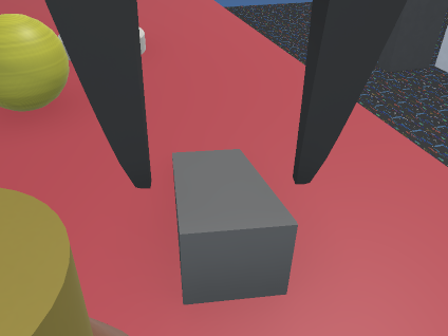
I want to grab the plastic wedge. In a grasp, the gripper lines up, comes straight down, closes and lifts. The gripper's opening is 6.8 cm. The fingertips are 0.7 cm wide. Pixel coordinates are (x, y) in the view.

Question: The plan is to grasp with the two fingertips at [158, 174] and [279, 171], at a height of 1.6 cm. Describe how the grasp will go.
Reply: It's held firmly, and lifts cleanly.
